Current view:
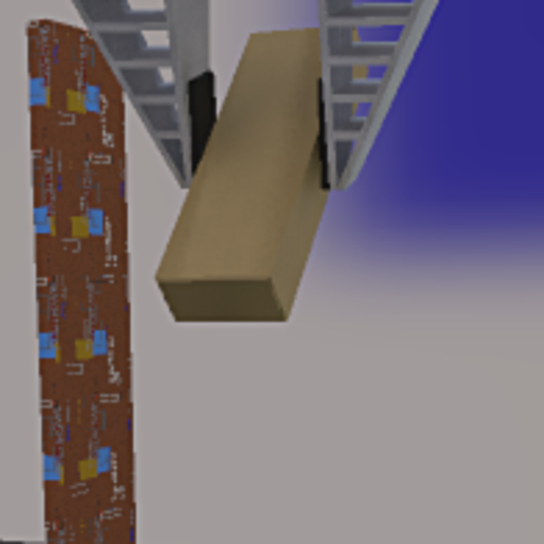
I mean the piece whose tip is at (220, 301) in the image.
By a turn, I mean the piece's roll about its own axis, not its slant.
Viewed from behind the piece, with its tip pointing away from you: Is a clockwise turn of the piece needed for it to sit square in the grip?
no
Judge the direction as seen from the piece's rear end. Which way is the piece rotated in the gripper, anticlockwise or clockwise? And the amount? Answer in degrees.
clockwise, 6°
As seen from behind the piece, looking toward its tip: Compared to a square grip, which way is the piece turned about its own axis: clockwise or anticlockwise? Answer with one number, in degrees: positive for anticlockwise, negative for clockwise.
-6
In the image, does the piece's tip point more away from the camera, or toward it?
toward
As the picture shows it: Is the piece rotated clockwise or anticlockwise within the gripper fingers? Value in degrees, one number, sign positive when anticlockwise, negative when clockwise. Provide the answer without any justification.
6
